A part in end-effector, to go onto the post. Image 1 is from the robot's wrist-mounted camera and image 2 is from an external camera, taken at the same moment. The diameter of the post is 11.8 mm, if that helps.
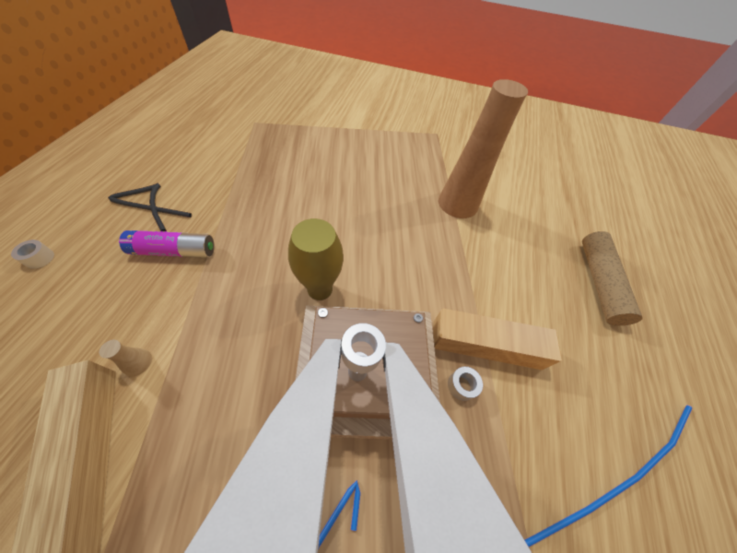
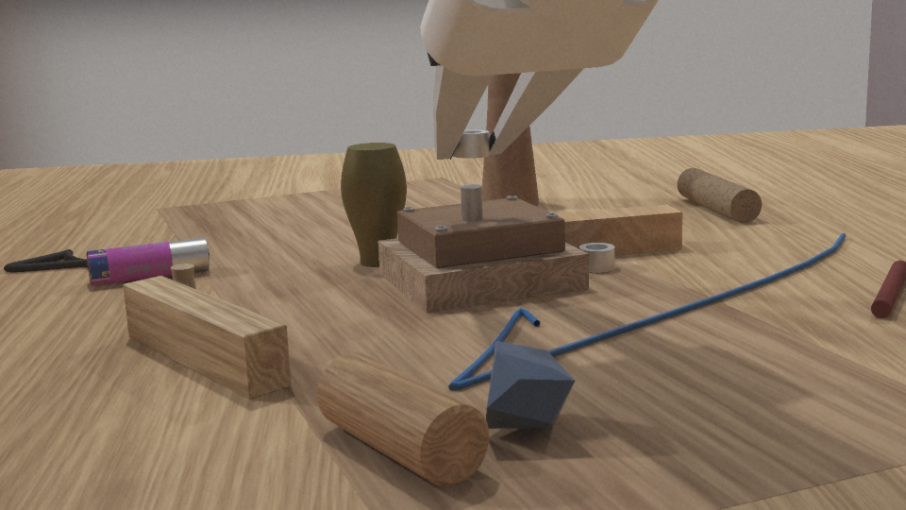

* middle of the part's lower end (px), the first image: [361, 353]
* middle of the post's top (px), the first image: [359, 362]
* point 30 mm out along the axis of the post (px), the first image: [362, 344]
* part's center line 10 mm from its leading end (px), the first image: [363, 346]
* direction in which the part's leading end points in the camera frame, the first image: [-0.10, 0.56, 0.82]
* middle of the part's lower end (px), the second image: [470, 155]
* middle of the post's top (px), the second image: [471, 186]
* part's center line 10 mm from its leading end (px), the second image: [470, 137]
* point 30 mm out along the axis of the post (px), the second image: [469, 132]
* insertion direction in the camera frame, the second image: [0.04, 0.97, 0.25]
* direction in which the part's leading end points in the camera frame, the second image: [0.01, 0.98, 0.21]
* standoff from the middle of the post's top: 17 mm
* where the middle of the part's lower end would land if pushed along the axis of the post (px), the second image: [471, 186]
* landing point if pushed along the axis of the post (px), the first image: [359, 362]
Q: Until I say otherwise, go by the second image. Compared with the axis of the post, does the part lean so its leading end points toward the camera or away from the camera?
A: toward
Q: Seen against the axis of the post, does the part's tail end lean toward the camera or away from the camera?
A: away
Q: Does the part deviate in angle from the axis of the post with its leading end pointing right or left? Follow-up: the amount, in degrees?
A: left, 1 degree
